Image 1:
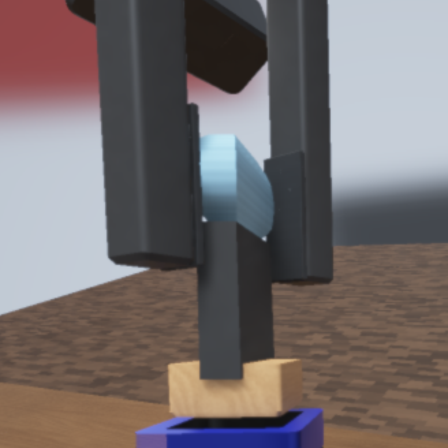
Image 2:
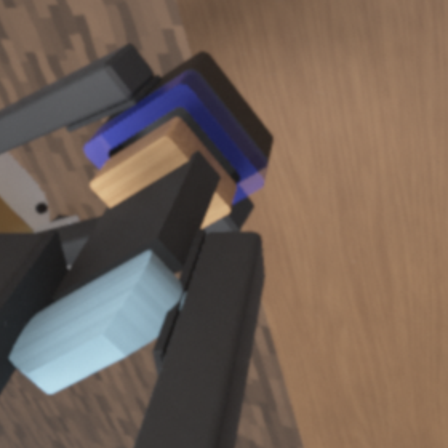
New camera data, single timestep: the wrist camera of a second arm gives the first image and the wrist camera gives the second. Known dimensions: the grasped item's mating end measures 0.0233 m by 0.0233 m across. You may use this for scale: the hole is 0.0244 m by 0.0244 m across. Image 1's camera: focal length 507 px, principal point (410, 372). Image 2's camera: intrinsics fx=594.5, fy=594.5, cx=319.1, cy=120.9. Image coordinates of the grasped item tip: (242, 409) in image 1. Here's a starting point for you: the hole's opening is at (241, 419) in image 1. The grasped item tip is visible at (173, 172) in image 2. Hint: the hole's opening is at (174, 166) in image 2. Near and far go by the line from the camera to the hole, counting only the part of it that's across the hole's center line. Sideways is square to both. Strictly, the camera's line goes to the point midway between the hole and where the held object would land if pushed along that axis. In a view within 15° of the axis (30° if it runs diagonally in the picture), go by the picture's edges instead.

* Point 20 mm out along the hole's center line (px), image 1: (238, 331)
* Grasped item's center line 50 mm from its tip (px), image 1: (235, 185)
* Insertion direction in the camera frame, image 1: [0.01, 1.00, 0.07]
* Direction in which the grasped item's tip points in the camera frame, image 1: [0.01, 1.00, 0.07]
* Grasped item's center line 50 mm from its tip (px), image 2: (95, 326)
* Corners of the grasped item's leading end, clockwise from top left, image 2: (108, 160), (179, 116), (236, 185), (167, 224)
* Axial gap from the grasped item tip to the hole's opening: 2.3 mm
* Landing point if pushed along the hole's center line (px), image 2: (175, 168)
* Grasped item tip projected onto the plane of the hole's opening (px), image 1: (243, 419)
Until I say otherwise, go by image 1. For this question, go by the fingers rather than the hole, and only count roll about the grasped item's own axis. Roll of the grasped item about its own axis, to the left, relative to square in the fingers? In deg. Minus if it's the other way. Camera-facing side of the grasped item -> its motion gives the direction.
-31.7
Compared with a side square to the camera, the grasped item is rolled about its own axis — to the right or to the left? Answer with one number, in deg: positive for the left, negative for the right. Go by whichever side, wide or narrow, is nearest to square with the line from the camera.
17.7
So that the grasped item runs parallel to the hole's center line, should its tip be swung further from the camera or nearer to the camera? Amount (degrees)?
0.0 degrees
